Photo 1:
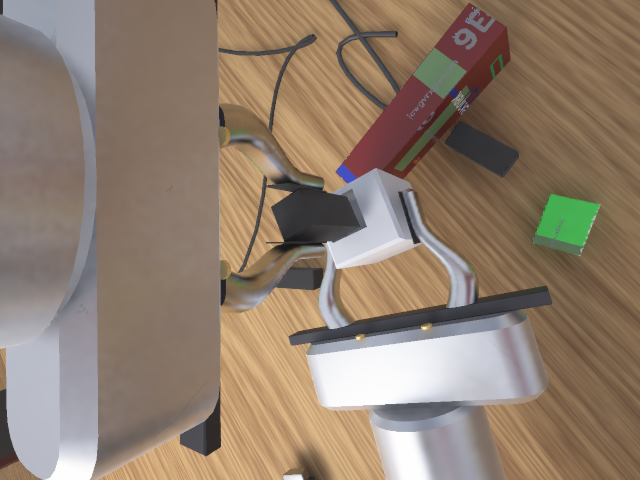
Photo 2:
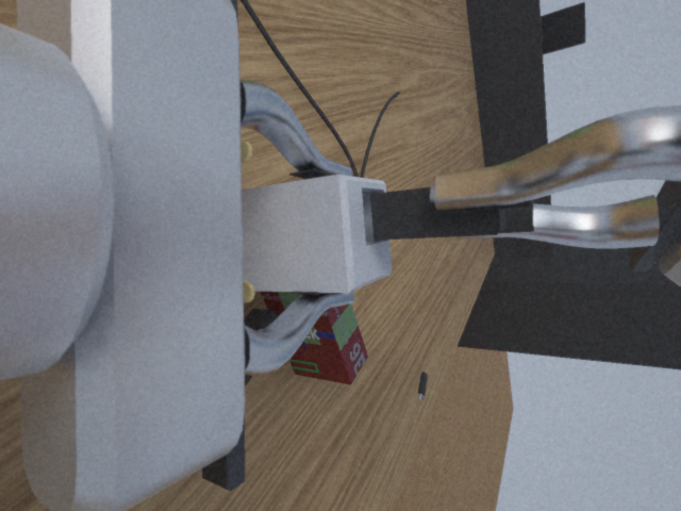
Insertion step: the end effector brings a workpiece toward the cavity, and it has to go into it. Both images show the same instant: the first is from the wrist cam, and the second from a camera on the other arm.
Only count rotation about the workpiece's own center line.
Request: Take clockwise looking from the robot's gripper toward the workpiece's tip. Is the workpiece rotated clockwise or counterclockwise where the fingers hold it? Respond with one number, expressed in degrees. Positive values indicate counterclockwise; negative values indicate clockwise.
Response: 25

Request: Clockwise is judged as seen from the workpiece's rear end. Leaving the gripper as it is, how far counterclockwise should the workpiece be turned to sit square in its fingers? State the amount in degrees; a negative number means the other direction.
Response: -25

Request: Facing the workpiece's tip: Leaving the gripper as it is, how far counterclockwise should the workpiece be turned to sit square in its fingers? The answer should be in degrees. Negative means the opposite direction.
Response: 25

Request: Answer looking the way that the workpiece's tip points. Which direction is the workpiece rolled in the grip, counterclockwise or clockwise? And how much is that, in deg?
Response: Counterclockwise, 25 degrees

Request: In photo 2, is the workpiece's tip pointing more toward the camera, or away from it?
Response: Away
